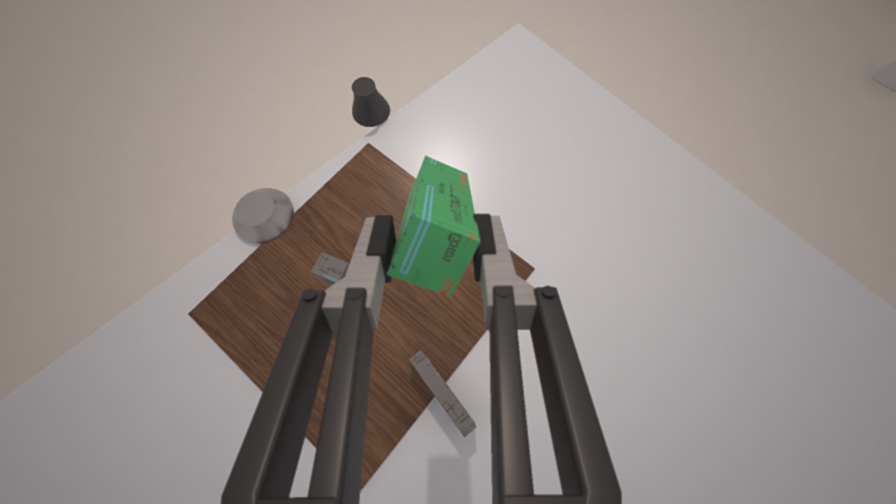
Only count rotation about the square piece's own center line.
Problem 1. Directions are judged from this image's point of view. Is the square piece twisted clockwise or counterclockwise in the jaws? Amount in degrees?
24.1° clockwise

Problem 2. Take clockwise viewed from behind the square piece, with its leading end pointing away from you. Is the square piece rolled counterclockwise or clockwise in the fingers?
Clockwise

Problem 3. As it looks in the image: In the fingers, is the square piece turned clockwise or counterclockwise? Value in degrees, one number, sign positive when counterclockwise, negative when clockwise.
-24.1

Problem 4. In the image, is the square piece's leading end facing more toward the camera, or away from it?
Away
